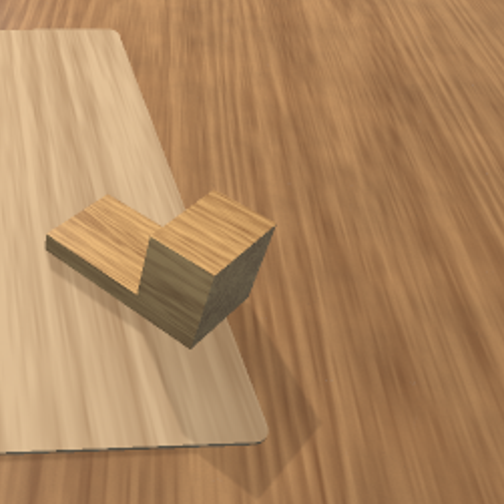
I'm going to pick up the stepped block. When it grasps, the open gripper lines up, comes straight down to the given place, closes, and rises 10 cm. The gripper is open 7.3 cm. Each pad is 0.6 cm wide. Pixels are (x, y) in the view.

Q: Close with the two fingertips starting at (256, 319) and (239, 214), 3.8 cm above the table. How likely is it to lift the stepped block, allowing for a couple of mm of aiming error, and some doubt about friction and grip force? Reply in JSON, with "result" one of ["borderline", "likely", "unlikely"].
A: {"result": "unlikely"}
